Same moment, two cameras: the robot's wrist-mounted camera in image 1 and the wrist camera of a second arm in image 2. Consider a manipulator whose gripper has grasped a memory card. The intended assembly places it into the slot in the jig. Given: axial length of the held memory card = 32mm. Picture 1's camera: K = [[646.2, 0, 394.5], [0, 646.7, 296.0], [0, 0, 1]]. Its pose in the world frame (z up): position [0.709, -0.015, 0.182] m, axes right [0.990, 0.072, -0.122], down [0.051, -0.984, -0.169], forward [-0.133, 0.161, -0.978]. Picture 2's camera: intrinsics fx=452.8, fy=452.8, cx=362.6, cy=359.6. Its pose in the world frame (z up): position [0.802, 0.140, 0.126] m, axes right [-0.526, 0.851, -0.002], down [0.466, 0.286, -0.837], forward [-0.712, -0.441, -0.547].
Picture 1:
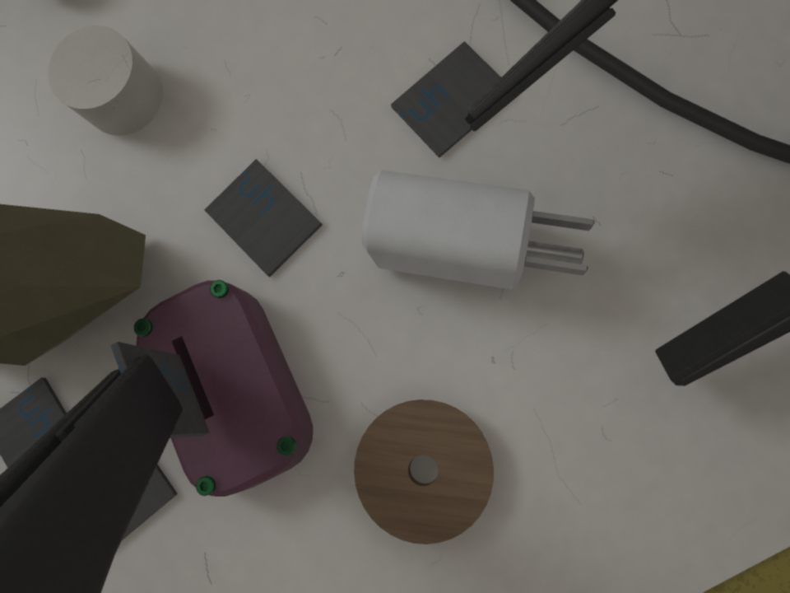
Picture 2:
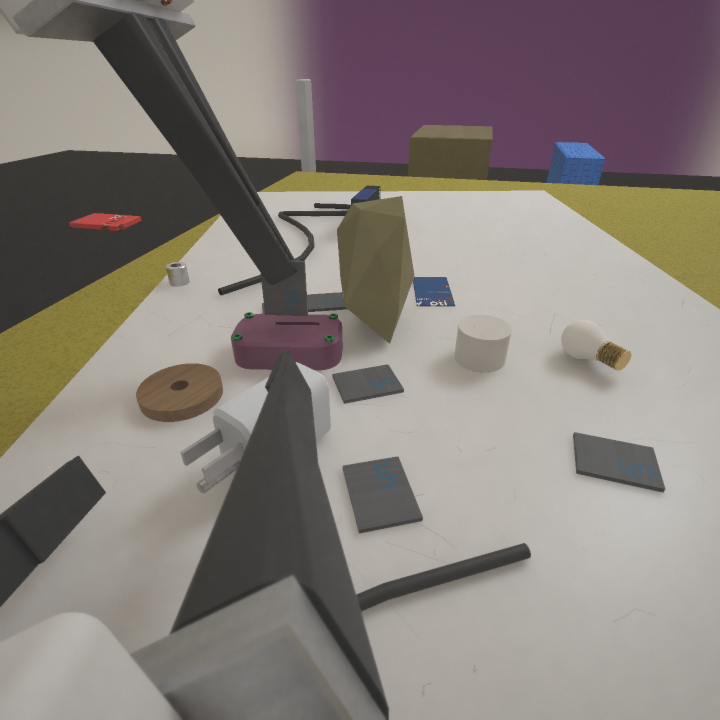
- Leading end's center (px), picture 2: (286, 314)
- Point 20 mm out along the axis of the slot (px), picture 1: (159, 374)
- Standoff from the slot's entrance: 5.4 mm
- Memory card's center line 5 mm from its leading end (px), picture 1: (183, 394)
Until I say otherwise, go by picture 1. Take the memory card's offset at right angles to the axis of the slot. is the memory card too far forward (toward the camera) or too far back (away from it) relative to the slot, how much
too far forward, 2.8 mm
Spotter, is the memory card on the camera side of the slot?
Yes
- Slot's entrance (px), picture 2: (297, 323)
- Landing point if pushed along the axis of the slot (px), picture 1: (199, 395)
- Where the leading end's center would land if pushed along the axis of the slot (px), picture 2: (287, 323)
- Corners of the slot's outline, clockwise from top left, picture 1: (171, 341), (181, 335), (214, 415), (203, 420)
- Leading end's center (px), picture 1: (191, 394)
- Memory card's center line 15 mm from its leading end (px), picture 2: (284, 290)
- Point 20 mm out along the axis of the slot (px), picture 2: (294, 291)
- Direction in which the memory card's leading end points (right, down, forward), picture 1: [0.13, 0.19, 0.97]
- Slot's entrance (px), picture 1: (192, 377)
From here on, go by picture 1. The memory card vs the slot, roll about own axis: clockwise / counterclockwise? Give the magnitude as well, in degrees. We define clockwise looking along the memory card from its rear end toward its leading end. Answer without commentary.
0 degrees
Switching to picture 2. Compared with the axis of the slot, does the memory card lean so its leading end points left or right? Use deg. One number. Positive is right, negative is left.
-1
